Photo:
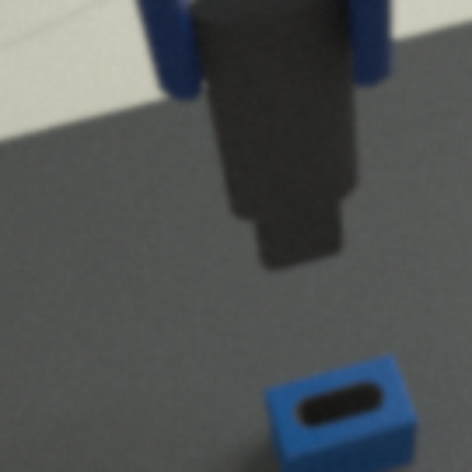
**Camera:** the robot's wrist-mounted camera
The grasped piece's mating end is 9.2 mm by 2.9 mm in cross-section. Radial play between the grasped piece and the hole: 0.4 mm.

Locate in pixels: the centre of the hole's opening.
[339, 404]

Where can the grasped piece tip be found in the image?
[302, 253]

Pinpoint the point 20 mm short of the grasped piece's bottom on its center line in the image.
[284, 108]

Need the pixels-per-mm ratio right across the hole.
8.9

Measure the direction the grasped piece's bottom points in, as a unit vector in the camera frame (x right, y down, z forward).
[0.07, 0.45, 0.89]

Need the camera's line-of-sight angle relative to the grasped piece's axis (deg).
39.4

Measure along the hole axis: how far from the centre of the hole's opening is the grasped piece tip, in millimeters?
14.0 mm

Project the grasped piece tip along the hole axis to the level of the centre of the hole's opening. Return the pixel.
[308, 326]

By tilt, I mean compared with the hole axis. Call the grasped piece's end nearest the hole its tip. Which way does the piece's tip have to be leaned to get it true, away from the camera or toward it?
Away

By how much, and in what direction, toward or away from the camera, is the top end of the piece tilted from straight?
2.8° away from the camera

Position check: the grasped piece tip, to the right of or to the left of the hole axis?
Left

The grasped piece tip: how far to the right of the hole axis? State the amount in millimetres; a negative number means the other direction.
-3.0

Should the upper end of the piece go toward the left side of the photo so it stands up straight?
No

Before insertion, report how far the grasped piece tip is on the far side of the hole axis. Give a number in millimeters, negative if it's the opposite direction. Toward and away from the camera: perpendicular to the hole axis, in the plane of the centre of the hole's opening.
+10.6
